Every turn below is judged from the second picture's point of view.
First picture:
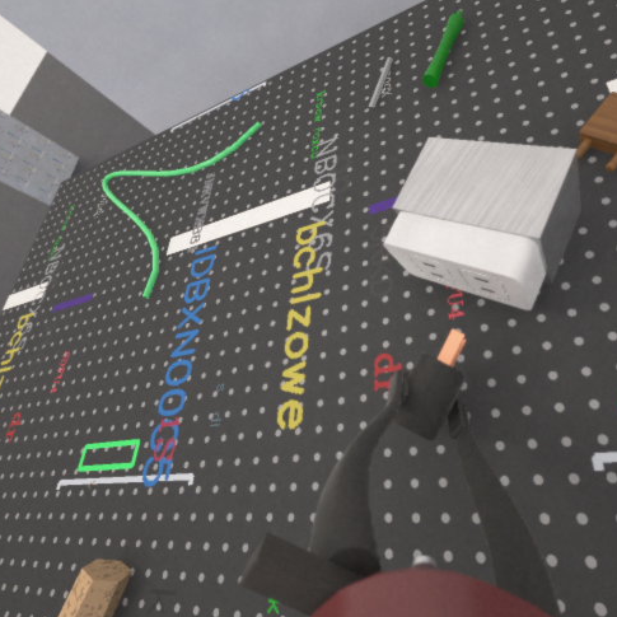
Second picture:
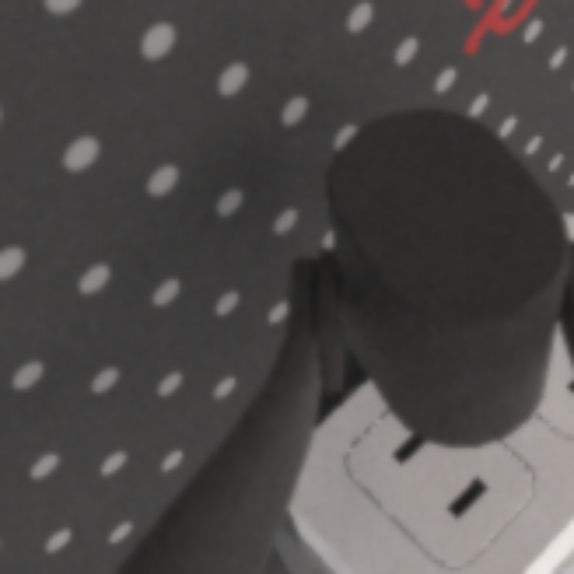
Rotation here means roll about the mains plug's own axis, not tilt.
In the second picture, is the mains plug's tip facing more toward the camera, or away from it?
away

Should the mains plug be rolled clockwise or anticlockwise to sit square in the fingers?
clockwise
